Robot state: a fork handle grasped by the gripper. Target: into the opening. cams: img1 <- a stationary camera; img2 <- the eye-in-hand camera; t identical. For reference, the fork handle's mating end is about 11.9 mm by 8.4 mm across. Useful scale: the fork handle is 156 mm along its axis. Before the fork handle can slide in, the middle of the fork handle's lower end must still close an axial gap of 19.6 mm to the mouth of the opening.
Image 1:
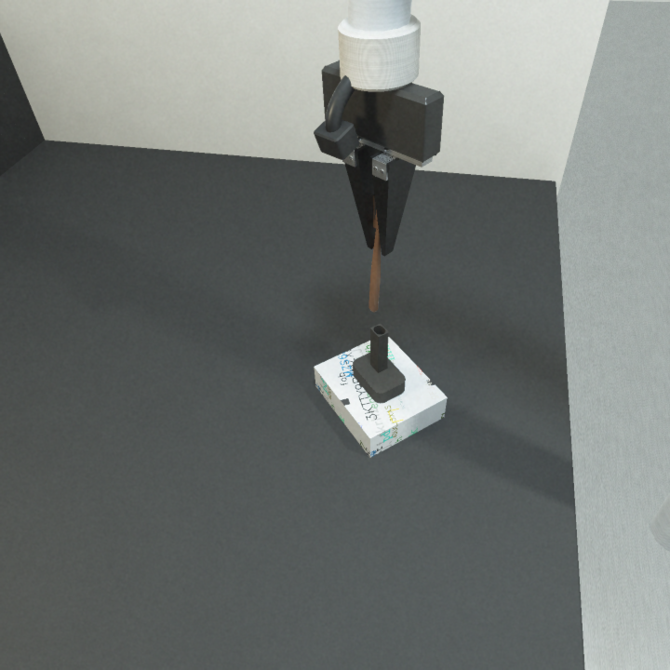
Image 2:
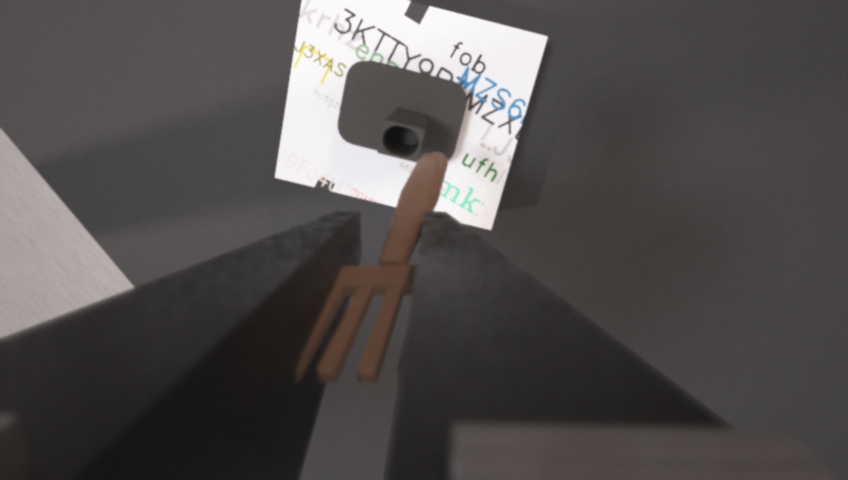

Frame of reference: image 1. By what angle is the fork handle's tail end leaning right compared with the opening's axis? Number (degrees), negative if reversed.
2.3

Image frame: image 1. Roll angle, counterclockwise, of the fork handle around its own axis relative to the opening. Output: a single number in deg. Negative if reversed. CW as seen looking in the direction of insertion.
16.3

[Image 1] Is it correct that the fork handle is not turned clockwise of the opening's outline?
Yes

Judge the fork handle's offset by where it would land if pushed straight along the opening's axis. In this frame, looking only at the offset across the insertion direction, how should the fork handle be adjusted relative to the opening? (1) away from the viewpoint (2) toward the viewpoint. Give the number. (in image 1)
2

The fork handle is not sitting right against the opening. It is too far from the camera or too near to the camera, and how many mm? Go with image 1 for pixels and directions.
Too far from the camera, by 13.9 mm.

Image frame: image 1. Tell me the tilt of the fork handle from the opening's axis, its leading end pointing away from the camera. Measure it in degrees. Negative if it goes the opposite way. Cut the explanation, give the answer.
1.5

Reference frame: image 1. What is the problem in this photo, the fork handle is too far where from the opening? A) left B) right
A

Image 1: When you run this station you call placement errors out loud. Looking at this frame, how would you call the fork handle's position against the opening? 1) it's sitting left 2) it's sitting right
1

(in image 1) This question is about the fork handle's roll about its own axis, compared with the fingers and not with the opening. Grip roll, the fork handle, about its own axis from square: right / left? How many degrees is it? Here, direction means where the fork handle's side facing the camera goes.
3.1° right
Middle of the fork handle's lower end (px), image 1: [373, 310]
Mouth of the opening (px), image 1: [379, 330]
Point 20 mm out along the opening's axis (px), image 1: [379, 318]
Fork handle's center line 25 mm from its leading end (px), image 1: [374, 294]
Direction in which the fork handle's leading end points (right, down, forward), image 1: [0.00, 0.69, 0.73]
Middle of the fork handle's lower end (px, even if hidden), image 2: [433, 161]
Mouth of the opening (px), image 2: [400, 141]
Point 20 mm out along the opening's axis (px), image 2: [396, 148]
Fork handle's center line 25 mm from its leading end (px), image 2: [428, 173]
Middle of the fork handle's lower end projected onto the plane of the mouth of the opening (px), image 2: [435, 153]
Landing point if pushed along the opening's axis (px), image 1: [373, 322]
